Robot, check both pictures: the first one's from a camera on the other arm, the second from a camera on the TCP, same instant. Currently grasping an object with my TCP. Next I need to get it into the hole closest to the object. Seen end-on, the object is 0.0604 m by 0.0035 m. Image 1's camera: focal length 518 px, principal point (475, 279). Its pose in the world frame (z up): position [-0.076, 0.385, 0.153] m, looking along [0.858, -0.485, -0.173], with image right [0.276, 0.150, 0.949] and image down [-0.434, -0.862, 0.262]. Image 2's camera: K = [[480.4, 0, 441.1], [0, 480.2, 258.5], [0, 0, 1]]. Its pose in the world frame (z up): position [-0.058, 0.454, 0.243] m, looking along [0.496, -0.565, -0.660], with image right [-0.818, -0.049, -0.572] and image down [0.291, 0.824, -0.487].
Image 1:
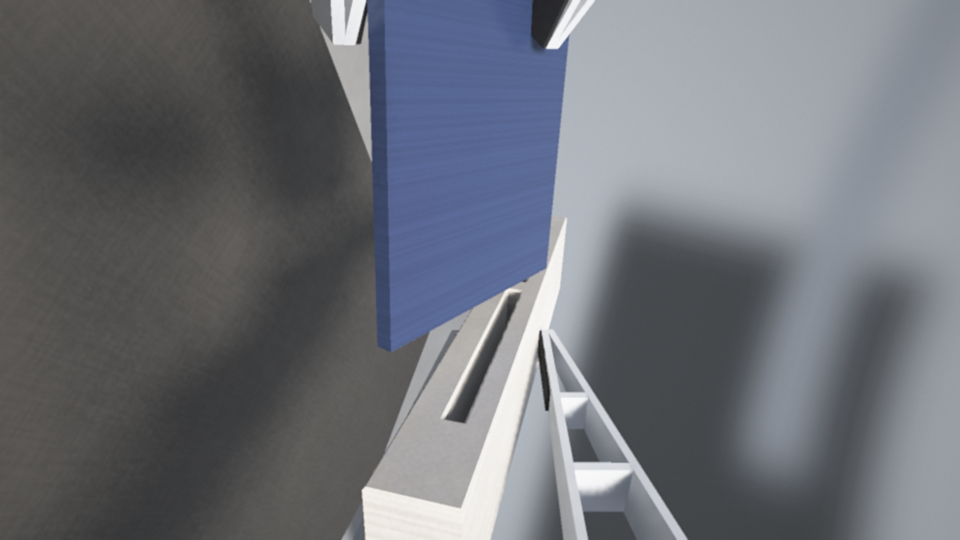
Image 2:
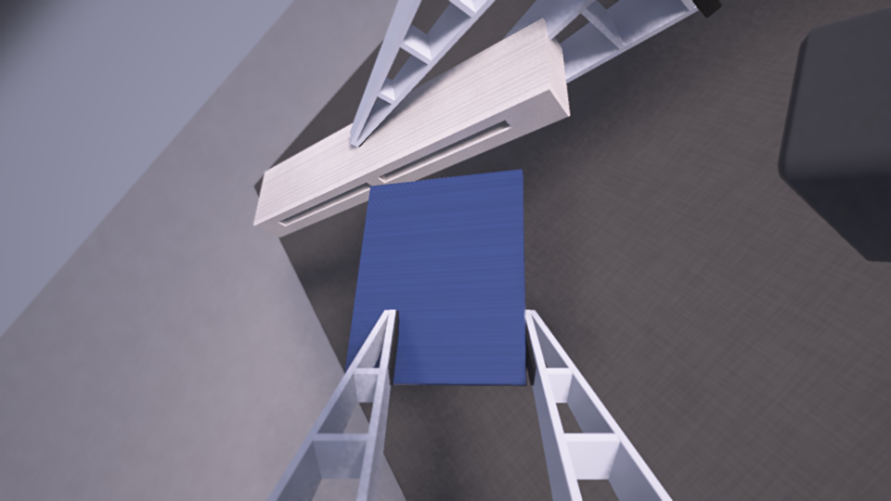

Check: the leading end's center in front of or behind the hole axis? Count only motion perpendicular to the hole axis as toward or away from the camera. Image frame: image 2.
behind

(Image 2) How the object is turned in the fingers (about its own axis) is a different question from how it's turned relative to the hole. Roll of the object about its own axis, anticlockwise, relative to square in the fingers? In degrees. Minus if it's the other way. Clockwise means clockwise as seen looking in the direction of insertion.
15

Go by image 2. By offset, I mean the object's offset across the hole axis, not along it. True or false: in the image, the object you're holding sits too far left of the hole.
False

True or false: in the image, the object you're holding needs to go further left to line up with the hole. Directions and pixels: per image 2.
True

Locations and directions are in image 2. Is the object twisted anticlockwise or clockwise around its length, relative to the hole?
clockwise

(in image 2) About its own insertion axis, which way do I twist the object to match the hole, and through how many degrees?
Counterclockwise, through 21 degrees.

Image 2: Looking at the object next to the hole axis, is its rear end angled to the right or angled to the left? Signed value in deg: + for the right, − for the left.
-2

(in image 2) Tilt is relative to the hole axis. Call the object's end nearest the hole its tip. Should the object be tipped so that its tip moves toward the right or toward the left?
Its tip should move toward the left.

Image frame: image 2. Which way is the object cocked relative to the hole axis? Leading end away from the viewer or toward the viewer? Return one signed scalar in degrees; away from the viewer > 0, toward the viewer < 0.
-1
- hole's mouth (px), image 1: (491, 340)
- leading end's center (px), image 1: (477, 300)
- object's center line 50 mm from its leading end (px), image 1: (488, 66)
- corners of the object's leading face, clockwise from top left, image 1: (377, 347), (535, 265), (546, 268), (391, 353)
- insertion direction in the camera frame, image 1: [-0.03, 0.92, 0.39]
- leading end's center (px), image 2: (444, 180)
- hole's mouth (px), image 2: (438, 154)
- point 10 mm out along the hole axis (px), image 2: (438, 175)
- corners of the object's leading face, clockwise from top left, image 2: (370, 185), (522, 168), (523, 174), (373, 190)
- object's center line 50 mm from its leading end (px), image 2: (436, 302)
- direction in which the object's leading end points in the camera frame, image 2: [0.05, -0.91, 0.41]
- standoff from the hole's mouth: 10.0 mm
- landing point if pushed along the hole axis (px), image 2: (444, 159)
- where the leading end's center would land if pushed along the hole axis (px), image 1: (476, 338)
